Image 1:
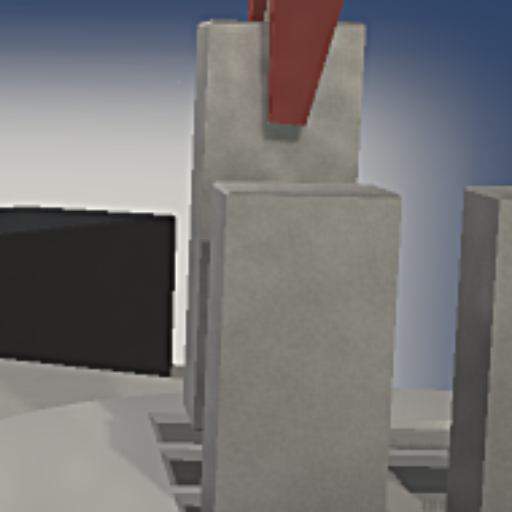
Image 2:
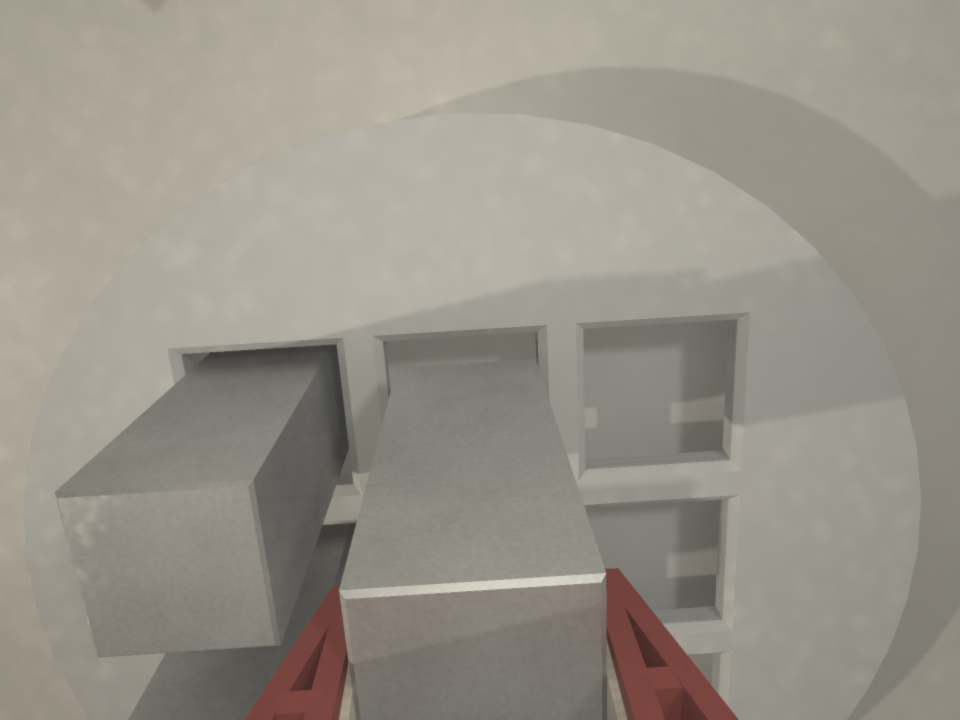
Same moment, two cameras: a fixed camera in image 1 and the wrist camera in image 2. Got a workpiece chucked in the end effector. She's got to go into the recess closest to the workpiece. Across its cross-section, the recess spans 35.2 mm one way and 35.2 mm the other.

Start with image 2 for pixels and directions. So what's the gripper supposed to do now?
It's lined up and straight, so guide it straight in.
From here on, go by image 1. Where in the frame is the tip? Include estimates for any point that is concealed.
(260, 420)
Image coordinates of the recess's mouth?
(261, 469)
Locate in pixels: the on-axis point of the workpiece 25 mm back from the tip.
(266, 298)
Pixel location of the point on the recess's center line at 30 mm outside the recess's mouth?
(267, 323)
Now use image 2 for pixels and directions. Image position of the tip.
(470, 426)
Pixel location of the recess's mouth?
(465, 411)
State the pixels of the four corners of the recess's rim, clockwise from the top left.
(381, 343), (538, 334), (543, 475), (396, 485)
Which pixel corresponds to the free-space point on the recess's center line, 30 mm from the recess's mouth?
(466, 468)
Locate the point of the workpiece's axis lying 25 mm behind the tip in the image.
(472, 478)
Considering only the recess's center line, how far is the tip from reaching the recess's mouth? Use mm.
9.9 mm
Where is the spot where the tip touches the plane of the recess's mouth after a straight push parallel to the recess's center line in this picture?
(469, 409)
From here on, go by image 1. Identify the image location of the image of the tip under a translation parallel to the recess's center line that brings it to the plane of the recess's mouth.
(258, 467)
